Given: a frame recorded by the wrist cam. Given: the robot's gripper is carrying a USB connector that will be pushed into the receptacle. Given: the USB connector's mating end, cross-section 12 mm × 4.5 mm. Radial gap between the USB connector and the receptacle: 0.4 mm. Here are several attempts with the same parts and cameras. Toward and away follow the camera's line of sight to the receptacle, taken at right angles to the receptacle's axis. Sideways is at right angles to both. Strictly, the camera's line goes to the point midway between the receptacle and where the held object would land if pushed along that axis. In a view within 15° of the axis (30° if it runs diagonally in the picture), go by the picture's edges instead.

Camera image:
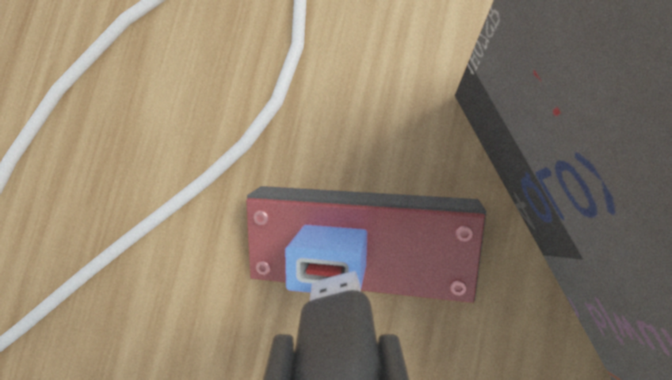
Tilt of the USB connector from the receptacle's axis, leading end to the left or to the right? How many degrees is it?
left, 10°

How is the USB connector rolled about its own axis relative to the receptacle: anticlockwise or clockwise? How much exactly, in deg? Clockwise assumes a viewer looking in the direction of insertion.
anticlockwise, 17°
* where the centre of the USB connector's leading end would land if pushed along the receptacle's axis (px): (338, 276)
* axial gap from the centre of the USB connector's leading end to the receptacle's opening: 4 mm

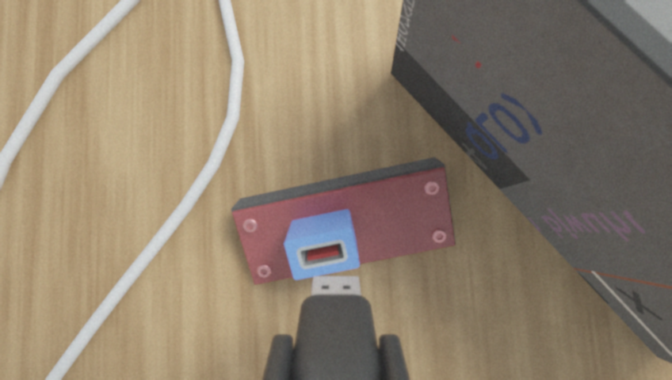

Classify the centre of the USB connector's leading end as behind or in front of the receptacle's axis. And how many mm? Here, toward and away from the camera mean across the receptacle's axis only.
behind, 1 mm

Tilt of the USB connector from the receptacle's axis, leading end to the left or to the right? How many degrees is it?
0°

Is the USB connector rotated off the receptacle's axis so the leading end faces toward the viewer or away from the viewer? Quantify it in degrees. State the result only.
0°

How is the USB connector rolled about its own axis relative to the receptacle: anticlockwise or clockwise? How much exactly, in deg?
clockwise, 12°
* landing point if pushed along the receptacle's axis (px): (335, 257)
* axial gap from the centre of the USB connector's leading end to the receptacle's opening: 15 mm

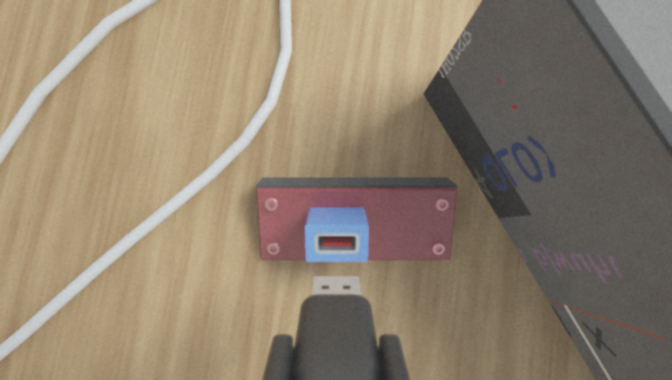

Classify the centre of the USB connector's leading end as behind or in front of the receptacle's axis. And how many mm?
0 mm

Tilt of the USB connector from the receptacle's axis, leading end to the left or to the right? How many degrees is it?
0°

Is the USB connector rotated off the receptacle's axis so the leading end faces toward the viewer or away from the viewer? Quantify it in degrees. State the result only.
0°

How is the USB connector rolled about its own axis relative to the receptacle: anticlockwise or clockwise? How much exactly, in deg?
0°
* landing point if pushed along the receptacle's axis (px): (336, 243)
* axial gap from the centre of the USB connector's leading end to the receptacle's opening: 25 mm

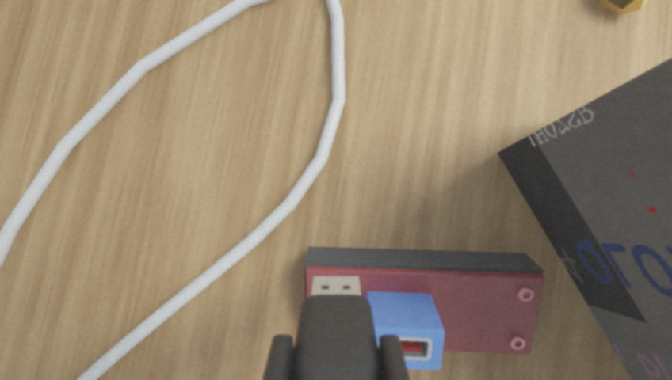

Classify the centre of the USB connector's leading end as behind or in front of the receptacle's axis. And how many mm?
in front, 22 mm

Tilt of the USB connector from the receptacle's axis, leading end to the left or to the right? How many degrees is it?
left, 3°

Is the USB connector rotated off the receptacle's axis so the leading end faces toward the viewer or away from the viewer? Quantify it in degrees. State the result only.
0°

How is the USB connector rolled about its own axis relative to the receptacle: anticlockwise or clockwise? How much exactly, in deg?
0°
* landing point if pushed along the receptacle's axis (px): (336, 282)
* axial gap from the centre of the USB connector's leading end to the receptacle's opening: 0 mm
